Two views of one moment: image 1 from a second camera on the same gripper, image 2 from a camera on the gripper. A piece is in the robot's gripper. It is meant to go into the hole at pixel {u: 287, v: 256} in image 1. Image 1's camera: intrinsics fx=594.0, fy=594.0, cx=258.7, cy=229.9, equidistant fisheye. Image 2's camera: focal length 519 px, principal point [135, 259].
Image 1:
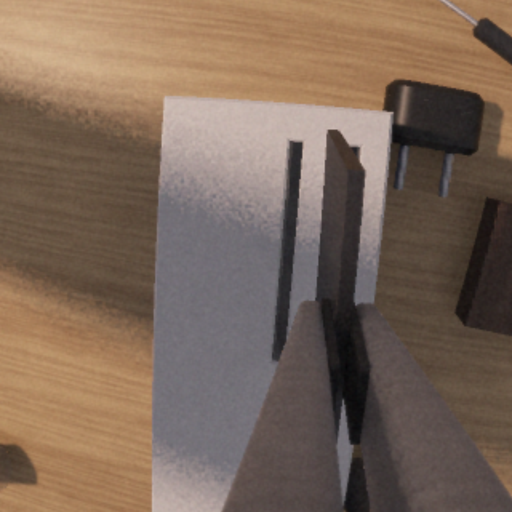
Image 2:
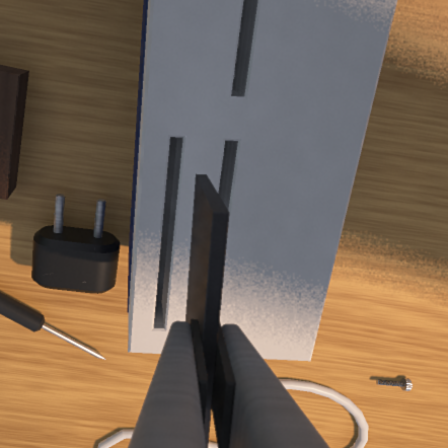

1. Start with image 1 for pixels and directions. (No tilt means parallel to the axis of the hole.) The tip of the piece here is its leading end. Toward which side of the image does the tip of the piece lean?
Left
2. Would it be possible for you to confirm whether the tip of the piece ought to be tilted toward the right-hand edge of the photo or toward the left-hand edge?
It ought to be tilted toward the right-hand edge.
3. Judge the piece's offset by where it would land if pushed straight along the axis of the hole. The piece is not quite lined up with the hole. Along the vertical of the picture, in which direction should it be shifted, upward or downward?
Downward
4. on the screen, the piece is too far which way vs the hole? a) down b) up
b
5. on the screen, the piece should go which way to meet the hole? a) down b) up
a
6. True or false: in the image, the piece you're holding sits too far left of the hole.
False
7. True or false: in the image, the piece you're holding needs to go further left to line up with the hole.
True
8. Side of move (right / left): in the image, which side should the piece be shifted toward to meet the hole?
Left
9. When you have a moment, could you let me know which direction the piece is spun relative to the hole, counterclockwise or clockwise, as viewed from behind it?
Counterclockwise
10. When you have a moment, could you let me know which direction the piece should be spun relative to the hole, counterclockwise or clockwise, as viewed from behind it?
Clockwise
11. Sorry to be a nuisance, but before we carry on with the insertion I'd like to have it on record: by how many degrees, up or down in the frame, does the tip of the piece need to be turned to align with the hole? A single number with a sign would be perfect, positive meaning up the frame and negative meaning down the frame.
-8°
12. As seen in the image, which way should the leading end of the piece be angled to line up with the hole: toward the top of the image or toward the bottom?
bottom
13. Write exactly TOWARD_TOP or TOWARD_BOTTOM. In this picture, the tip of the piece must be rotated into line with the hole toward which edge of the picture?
TOWARD_BOTTOM
